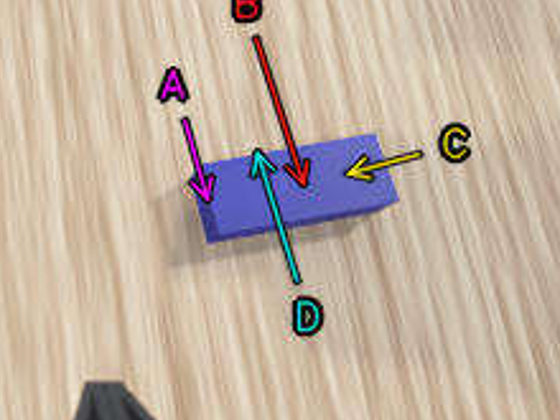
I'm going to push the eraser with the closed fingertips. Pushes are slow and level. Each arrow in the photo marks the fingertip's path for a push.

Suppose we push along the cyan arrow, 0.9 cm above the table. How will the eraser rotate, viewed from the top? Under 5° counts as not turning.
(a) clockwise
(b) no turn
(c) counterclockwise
a
